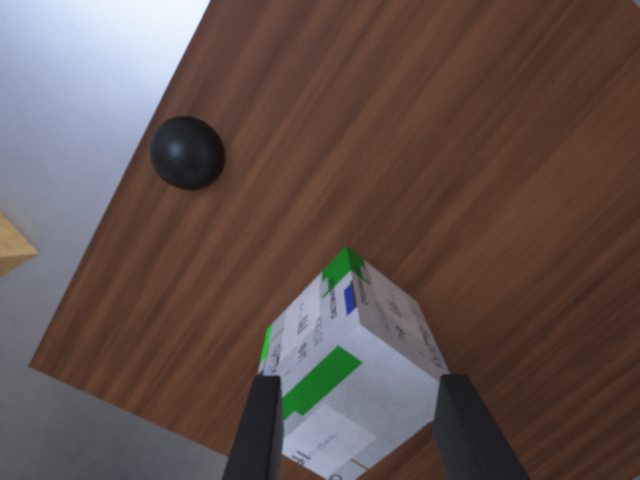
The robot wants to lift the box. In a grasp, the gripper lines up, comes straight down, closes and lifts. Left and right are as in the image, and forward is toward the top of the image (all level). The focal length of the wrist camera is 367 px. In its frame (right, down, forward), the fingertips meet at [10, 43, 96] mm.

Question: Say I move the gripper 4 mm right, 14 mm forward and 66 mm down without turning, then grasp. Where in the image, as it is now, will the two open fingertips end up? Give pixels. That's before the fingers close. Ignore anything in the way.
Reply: [305, 251] and [401, 251]

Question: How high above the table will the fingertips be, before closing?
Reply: 23 mm

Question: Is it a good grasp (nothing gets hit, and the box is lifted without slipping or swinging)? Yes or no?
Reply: No
